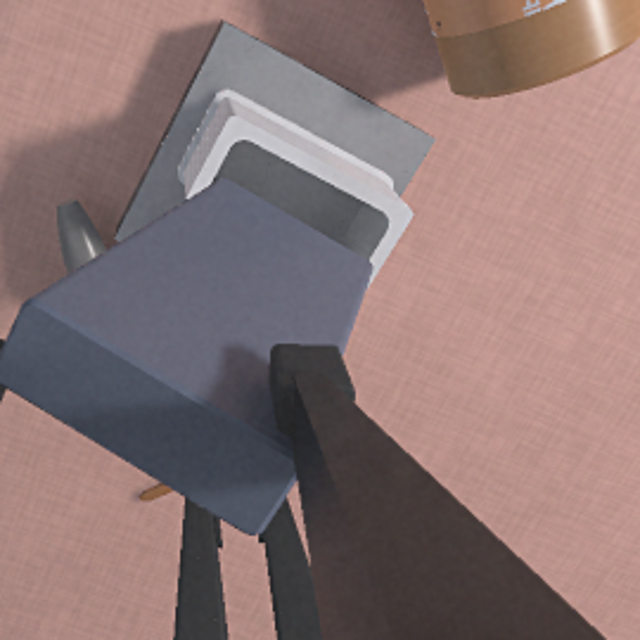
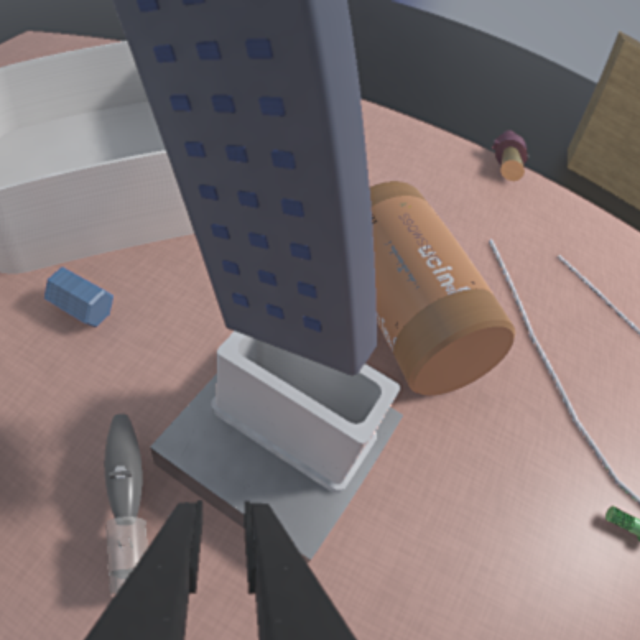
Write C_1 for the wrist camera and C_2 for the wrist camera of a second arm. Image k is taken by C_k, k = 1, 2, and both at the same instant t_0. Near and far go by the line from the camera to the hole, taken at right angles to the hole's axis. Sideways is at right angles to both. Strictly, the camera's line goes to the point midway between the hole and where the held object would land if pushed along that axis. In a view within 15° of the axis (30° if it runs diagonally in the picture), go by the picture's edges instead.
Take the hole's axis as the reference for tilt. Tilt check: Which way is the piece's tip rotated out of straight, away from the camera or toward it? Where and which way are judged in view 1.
The tip is rotated 11° away from the camera.
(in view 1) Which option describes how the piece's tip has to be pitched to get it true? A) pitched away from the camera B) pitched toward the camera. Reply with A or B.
B
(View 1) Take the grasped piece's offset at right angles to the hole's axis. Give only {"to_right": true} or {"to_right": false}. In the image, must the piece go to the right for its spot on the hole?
{"to_right": true}
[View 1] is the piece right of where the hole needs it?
no
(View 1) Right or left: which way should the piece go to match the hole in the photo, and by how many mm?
Right, 8.0 mm
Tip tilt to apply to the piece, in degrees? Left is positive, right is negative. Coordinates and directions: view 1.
+12°
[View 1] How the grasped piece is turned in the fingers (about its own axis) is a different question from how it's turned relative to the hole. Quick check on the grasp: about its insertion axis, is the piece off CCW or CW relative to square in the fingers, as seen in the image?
CW
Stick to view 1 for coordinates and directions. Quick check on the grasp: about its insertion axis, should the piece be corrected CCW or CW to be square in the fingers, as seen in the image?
CCW
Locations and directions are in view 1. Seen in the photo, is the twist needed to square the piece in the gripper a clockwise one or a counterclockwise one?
It's a counterclockwise twist.
